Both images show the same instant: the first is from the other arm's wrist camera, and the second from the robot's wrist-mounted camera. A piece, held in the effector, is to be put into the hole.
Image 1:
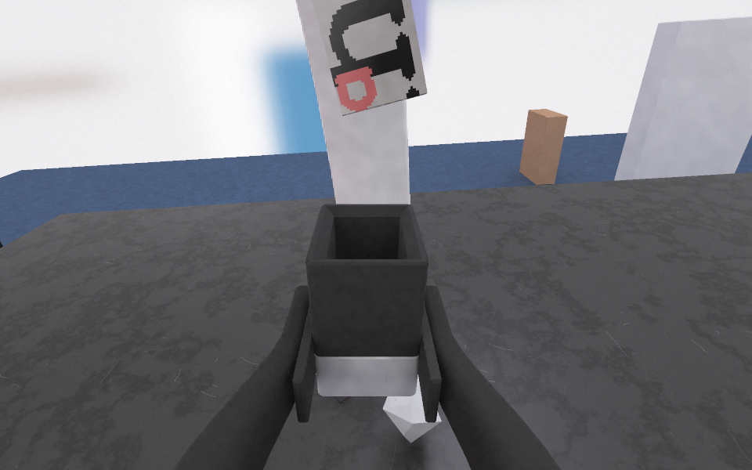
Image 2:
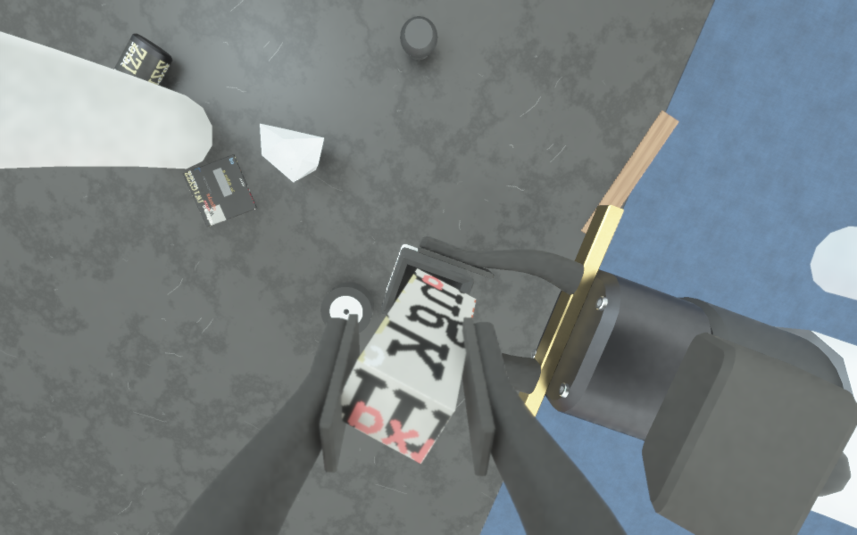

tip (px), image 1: [387, 104]
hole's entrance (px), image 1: [367, 228]
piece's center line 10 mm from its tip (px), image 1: [374, 41]
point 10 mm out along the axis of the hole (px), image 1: [367, 182]
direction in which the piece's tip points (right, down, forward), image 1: [0.24, 0.92, 0.32]
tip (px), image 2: [436, 303]
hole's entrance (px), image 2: [427, 296]
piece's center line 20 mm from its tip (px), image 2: [421, 337]
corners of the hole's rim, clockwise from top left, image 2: [407, 264], [463, 284], [447, 326], [391, 307]
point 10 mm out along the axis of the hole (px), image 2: [428, 303]
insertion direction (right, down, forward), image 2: [-0.02, -0.15, 0.99]
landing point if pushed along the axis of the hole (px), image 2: [431, 286]
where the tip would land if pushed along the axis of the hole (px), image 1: [384, 228]
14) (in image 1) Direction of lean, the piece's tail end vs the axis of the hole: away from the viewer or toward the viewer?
away
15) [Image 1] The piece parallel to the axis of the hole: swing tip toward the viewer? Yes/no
no
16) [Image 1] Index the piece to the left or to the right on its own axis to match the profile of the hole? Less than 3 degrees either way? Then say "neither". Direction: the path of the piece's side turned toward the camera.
right
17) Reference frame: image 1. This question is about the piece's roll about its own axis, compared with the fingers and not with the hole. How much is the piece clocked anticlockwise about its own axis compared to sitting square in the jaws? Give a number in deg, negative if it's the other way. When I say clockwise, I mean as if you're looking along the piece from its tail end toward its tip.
-23.0
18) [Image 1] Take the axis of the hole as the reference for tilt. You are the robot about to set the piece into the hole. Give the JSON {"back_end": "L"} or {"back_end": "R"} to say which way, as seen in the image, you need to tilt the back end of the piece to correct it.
{"back_end": "R"}
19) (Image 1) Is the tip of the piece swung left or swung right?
It's swung right.
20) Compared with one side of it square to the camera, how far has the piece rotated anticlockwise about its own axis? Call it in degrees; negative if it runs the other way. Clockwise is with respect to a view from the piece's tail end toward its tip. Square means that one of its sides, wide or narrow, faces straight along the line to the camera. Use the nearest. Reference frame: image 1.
-4.0
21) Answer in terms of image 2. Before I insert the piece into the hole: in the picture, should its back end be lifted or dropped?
Lifted
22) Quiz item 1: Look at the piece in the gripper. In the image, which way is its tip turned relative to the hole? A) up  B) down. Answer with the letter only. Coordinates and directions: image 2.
A
